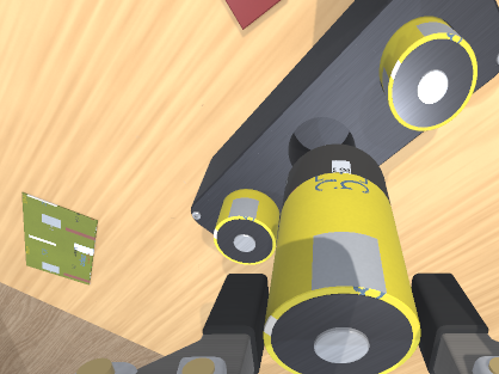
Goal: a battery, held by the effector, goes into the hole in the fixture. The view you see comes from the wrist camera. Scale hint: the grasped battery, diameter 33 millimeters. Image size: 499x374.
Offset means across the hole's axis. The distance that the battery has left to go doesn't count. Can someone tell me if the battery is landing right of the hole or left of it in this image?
It's landing right of it.
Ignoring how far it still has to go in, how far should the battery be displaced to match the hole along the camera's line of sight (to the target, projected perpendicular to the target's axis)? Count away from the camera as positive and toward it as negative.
+19.2 mm
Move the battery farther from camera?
Yes
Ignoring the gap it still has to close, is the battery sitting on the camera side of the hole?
Yes
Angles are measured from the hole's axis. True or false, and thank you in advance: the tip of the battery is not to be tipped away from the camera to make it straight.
True
